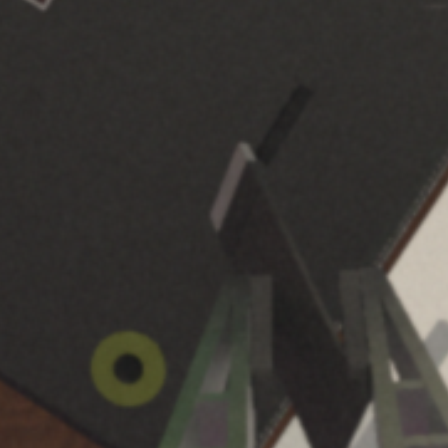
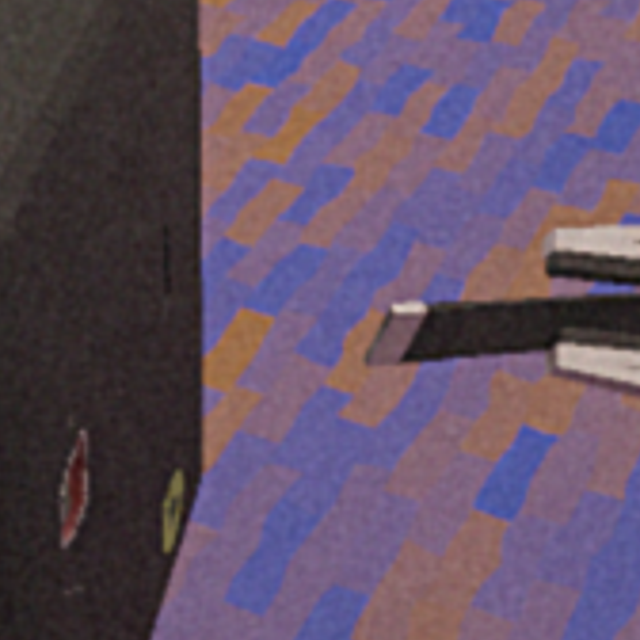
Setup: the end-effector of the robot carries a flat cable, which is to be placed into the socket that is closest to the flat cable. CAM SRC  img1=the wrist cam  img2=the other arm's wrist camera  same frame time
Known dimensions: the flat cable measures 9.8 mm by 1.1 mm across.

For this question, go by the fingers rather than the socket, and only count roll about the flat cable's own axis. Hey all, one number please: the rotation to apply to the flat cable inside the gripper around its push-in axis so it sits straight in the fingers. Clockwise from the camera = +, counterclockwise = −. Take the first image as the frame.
-25°
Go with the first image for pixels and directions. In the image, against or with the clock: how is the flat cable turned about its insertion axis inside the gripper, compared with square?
with the clock
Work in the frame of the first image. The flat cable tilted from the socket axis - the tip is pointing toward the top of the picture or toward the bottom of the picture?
up
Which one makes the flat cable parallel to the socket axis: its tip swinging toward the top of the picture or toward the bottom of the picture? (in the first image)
down
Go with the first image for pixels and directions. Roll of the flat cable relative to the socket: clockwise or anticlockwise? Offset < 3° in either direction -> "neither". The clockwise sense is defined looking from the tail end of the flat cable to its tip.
anticlockwise
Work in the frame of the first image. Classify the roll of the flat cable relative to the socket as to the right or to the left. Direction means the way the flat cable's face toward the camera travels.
left
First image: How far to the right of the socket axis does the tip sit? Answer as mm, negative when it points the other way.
-3.3
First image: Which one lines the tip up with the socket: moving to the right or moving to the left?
right
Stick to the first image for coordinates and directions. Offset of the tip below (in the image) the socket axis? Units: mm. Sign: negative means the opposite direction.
6.1
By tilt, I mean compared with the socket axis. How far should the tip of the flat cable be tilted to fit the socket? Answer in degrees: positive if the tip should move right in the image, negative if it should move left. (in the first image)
+20°
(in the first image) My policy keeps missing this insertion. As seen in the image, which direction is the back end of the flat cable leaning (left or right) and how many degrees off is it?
Right, 20 degrees
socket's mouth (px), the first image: [282, 125]
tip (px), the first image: [228, 180]
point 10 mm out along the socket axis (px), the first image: [272, 125]
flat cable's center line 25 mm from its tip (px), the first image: [281, 296]
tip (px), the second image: [378, 336]
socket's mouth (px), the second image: [167, 260]
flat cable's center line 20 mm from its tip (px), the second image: [532, 325]
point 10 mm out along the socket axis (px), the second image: [255, 272]
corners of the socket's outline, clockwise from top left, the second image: [168, 217], [170, 293], [166, 303], [164, 226]
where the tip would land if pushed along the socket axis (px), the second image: [169, 307]
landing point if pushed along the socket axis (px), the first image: [256, 173]
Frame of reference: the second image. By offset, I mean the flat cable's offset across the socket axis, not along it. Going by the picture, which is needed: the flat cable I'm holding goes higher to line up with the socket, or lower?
higher
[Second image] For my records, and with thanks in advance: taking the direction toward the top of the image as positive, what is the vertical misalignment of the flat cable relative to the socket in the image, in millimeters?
-5.2 mm
